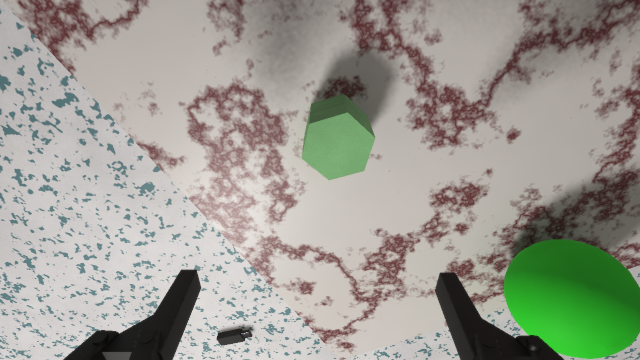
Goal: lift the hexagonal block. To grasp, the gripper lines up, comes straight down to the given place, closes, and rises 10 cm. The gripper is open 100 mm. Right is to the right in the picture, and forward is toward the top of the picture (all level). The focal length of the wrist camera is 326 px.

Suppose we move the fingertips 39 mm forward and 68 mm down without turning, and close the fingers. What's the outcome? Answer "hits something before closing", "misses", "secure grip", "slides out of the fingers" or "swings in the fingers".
secure grip

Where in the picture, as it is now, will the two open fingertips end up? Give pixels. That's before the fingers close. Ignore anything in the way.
(226, 130) and (412, 132)
